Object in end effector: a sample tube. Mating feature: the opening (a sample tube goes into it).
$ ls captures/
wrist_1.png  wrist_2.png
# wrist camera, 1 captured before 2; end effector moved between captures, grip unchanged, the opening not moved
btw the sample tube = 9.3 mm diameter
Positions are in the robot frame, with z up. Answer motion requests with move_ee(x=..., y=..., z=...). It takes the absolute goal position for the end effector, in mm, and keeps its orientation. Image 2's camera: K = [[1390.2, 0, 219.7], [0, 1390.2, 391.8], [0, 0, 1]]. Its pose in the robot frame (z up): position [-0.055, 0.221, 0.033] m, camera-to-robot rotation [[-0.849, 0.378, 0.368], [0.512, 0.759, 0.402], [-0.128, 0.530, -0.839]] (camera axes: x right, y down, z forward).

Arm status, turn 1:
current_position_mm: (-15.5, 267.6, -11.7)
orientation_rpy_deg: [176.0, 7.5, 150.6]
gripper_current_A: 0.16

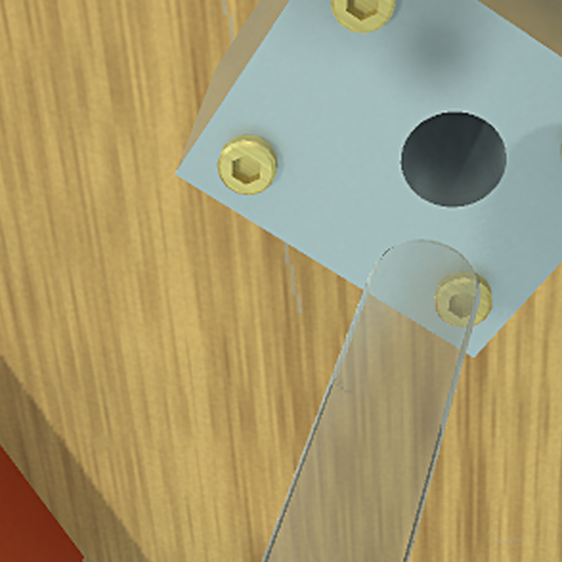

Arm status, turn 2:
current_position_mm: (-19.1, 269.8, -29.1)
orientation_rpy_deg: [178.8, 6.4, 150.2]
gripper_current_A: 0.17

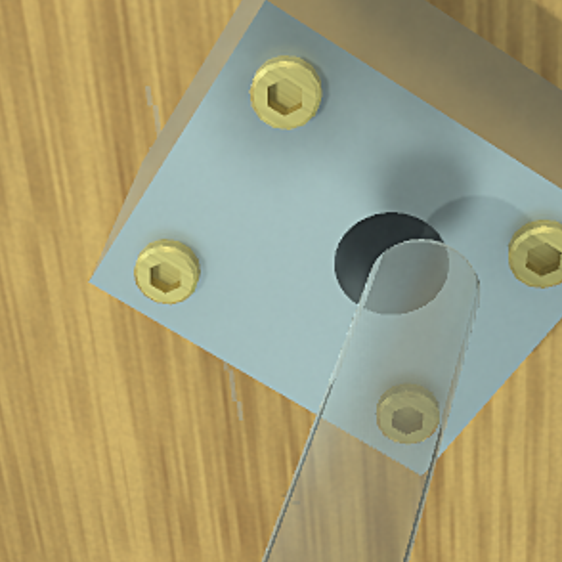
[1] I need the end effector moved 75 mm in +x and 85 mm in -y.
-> move_ee(x=55.9, y=184.8, z=-29.1)
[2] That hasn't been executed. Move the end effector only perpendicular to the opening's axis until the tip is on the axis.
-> move_ee(x=-15.0, y=271.0, z=-29.1)
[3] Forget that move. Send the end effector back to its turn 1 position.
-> move_ee(x=-15.5, y=267.6, z=-11.7)
